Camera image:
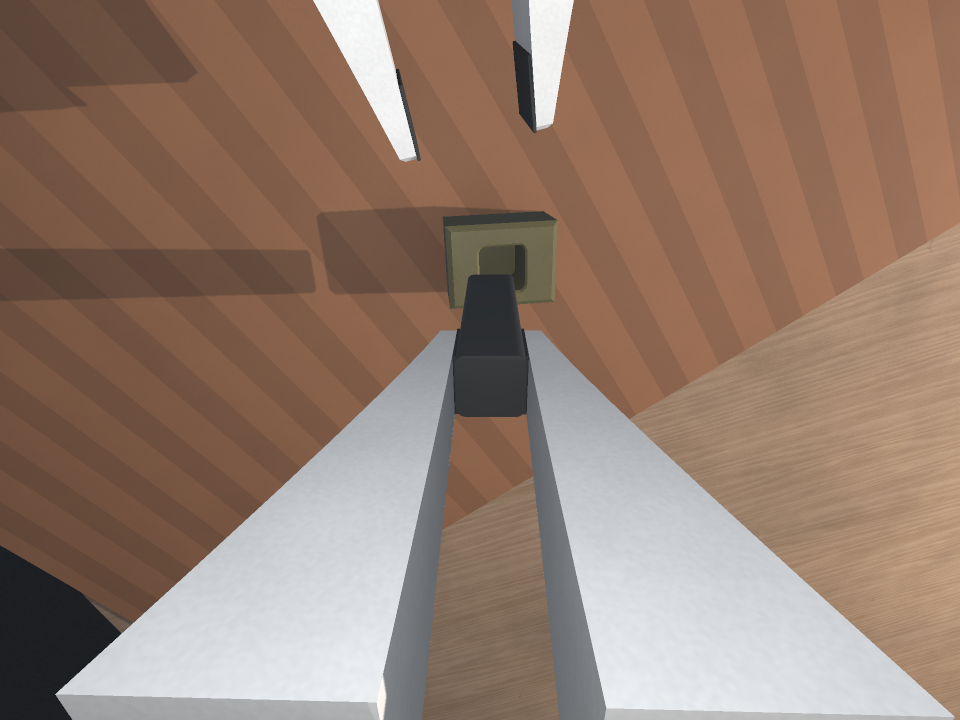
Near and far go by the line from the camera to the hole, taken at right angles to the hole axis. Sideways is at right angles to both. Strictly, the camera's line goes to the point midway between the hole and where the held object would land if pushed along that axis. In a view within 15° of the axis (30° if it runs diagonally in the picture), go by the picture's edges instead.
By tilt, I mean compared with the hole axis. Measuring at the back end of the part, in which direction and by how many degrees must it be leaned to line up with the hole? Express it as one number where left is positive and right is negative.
-7°
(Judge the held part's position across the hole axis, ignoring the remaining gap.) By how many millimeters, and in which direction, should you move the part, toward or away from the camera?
3.3 mm toward the camera
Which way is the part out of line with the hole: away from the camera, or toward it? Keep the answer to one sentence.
It is out of line away from the camera.
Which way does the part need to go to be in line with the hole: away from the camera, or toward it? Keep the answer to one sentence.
It needs to go toward the camera.
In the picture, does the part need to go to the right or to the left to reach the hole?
It needs to go to the right.
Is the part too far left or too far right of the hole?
left
